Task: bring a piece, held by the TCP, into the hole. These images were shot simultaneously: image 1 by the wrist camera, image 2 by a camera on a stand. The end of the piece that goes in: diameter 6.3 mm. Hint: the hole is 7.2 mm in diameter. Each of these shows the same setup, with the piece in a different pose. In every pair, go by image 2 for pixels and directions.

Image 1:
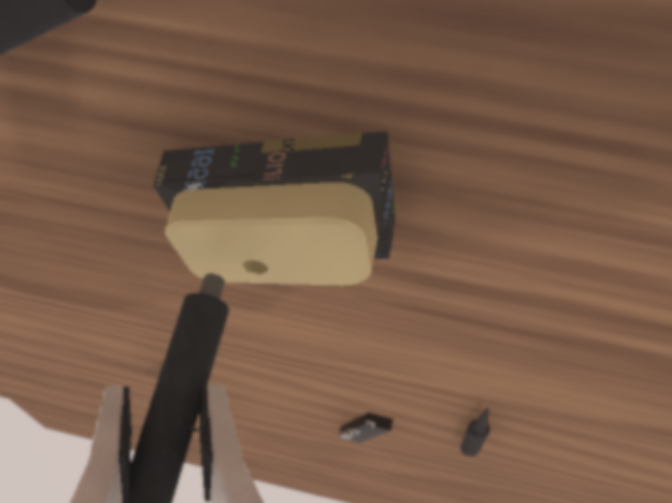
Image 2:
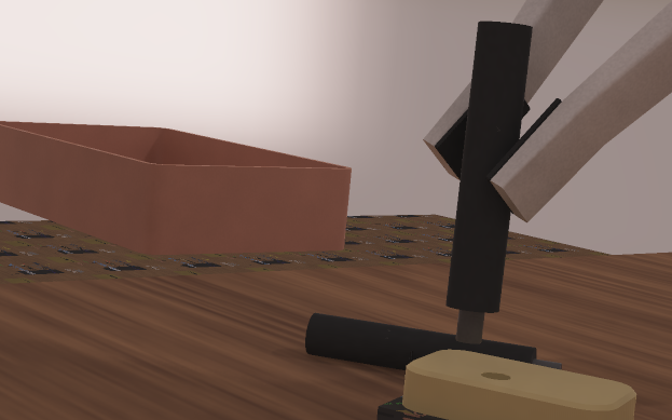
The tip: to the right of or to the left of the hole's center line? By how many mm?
left, 7.5 mm

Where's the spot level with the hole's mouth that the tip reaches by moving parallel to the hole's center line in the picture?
[465, 365]

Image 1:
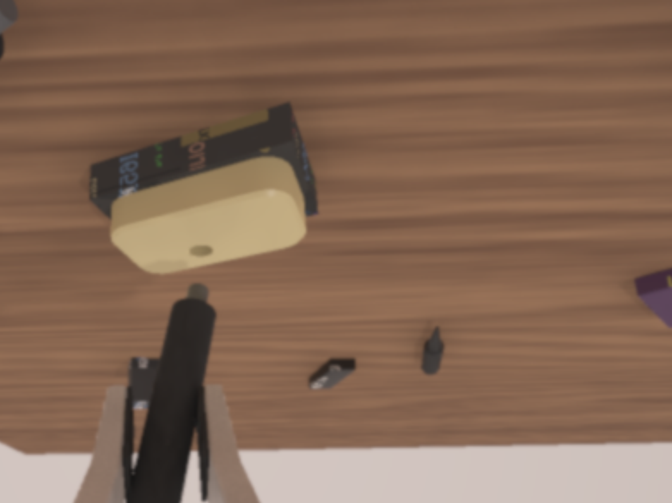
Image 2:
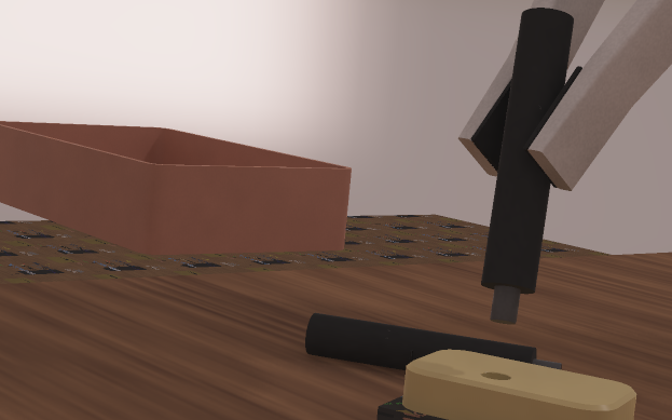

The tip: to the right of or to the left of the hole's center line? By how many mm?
right, 0.1 mm

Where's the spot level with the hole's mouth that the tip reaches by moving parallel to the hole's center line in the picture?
[496, 374]

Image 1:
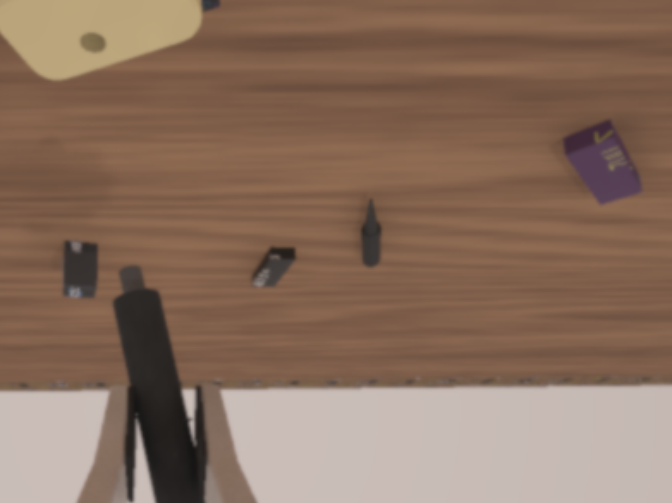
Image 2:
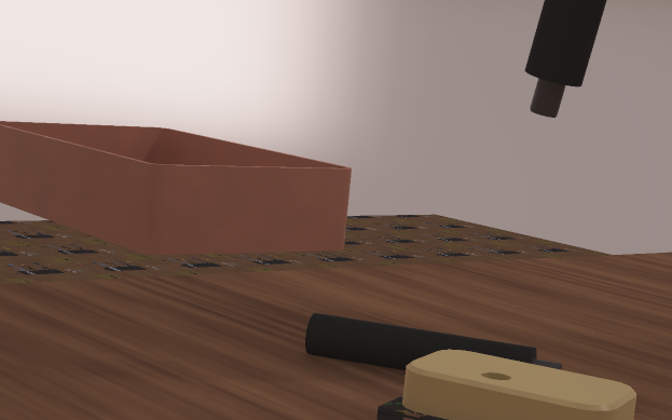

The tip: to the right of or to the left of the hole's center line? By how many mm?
right, 3.7 mm

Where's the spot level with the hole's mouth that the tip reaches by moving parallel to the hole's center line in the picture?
[510, 388]

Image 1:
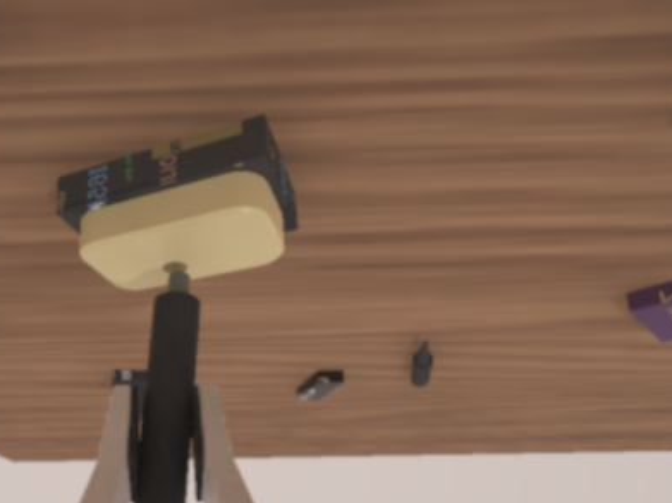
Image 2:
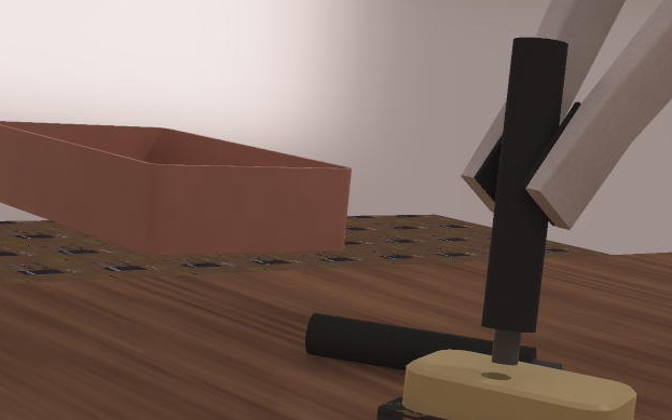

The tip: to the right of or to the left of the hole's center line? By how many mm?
right, 1.6 mm

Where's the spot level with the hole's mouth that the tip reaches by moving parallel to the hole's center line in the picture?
[502, 376]

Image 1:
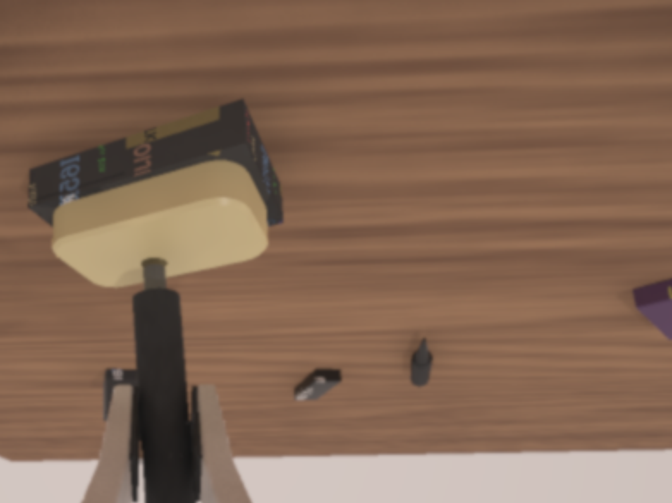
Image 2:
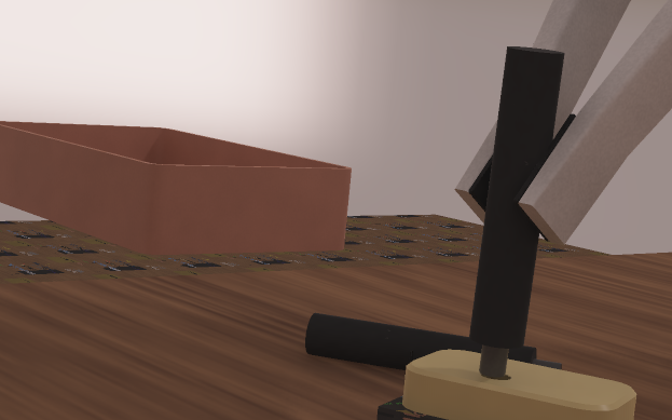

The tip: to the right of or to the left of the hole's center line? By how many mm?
left, 1.0 mm

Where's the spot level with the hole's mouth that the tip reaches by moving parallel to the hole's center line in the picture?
[491, 376]
